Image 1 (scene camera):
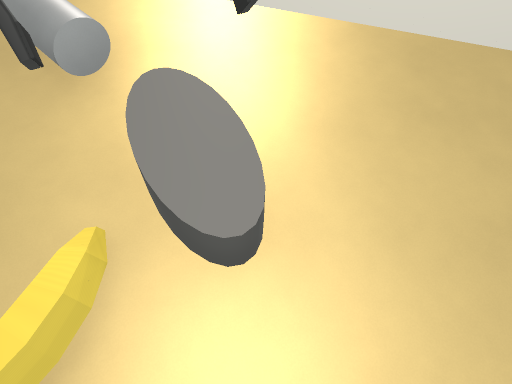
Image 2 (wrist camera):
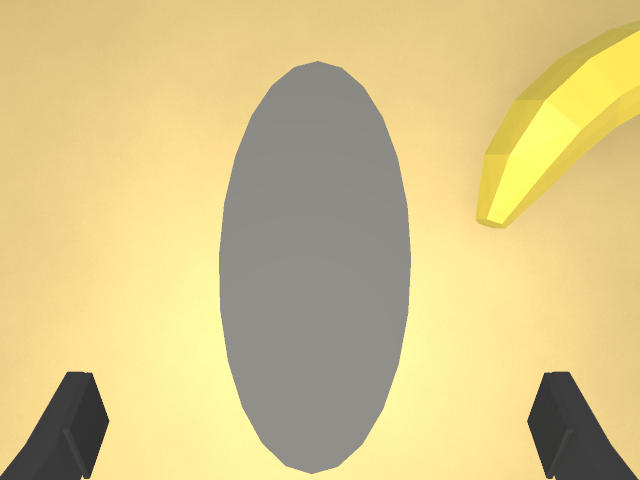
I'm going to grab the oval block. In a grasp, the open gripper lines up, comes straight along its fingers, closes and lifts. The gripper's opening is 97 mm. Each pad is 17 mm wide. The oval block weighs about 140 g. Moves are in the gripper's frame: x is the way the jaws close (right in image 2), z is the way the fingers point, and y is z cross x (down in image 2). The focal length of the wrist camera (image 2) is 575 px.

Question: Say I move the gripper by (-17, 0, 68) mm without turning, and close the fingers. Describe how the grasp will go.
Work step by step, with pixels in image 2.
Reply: Open fingertips: (114, 221) and (418, 221)
Their height above the table: 18 mm
Way in: clear.
The fingers overlap it by 25 mm from their tips.
Width at the pads: 56 mm
Once gripped, the pads press on it head-on.
Weight: about 140 g
Center of mass: (315, 262)
The pads can hold that.
Answer: It's held firmly, and lifts cleanly.
